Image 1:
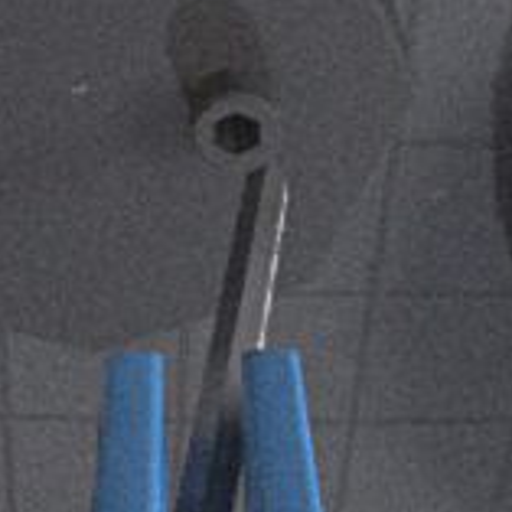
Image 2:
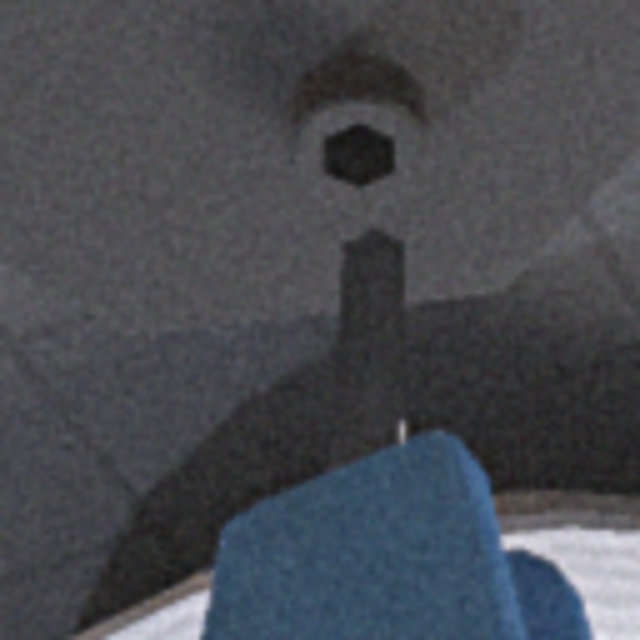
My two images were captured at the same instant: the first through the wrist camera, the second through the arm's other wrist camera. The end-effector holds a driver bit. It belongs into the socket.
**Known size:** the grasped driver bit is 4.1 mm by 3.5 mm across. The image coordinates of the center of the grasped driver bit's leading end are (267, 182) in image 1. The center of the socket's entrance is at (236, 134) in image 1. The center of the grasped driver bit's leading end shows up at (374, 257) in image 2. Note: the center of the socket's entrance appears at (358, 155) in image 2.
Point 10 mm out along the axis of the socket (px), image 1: (241, 202)
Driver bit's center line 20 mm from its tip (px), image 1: (239, 329)
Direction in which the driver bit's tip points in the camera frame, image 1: [0.14, -0.43, 0.89]
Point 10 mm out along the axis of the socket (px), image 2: (361, 262)
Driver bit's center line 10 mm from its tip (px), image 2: (371, 348)
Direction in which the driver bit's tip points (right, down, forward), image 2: [0.00, -0.34, 0.94]
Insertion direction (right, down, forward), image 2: [-0.03, -0.49, 0.87]
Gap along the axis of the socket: 6.8 mm
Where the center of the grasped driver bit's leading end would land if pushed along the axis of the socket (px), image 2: (372, 185)
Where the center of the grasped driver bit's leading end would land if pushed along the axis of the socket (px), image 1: (262, 137)

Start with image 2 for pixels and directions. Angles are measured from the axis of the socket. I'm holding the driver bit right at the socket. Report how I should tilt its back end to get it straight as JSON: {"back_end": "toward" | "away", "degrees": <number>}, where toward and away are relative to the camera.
{"back_end": "away", "degrees": 10}

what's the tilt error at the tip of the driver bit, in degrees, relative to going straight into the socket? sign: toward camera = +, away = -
-10°

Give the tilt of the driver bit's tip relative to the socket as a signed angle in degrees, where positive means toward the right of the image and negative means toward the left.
+2°

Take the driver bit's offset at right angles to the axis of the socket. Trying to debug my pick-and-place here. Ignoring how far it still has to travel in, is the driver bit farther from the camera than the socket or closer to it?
Farther

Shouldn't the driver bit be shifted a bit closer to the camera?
Yes

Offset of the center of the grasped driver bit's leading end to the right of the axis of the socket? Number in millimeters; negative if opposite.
0.8
